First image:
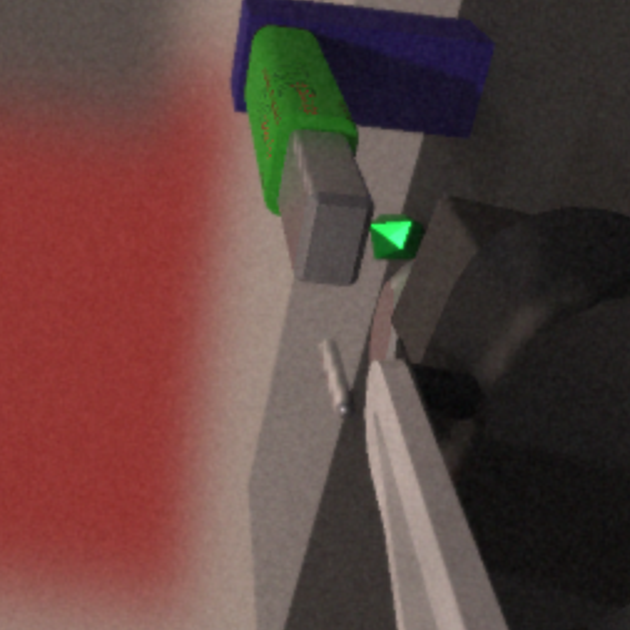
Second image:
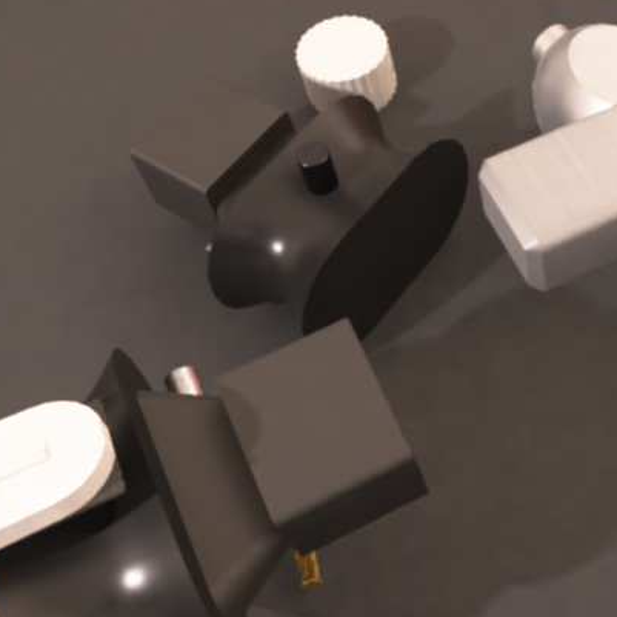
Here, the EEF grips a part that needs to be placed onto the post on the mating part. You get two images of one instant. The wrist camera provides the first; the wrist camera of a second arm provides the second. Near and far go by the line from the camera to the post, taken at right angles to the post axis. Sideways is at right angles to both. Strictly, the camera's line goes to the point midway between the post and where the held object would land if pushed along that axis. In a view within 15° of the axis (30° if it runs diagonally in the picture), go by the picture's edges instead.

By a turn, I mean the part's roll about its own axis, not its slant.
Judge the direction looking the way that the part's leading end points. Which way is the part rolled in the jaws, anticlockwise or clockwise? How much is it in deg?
clockwise, 15°
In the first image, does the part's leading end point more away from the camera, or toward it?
away
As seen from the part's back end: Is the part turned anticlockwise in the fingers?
no
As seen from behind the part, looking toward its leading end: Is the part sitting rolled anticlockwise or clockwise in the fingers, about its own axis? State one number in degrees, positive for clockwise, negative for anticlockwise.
+15
